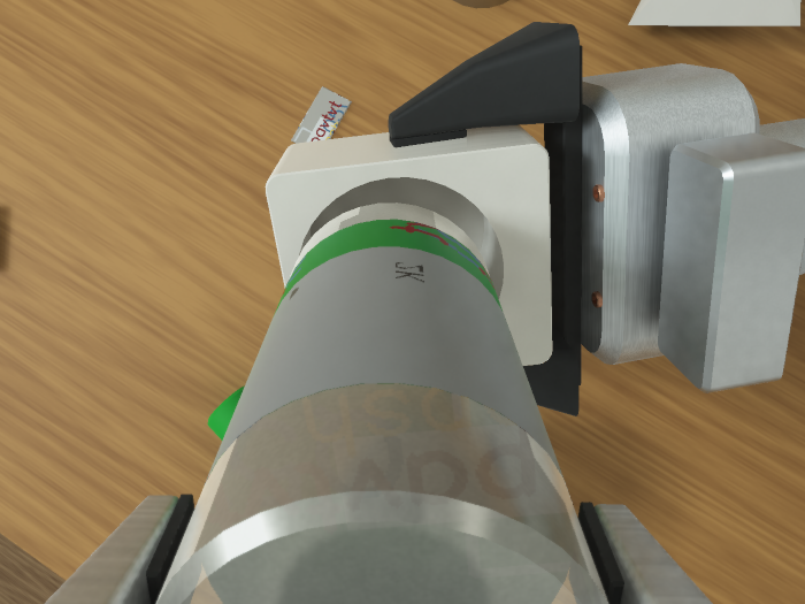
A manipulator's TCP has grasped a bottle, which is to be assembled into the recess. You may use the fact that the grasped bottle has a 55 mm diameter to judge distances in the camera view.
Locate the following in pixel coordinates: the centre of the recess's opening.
(400, 277)
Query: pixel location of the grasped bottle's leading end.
(390, 296)
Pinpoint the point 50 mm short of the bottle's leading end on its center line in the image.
(388, 400)
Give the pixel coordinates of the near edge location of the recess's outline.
(395, 177)
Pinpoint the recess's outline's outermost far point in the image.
(405, 365)
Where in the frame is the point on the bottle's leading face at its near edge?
(385, 208)
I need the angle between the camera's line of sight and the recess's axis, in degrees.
25°
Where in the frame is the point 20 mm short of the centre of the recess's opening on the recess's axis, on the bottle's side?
(403, 309)
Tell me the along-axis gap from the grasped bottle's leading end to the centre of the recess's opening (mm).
10 mm
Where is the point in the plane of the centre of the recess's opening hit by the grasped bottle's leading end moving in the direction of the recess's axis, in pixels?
(390, 281)
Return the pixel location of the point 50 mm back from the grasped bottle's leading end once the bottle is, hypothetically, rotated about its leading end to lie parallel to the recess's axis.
(394, 407)
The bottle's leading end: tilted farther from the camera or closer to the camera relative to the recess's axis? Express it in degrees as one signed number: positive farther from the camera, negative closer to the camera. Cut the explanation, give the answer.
+2
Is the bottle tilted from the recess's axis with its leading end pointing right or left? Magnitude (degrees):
Right, 1°
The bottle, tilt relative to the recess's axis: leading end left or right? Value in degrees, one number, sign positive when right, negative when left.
+1
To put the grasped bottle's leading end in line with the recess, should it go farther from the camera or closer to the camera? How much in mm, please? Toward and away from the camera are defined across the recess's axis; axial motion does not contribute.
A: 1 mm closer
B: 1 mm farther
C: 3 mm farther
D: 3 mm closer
A
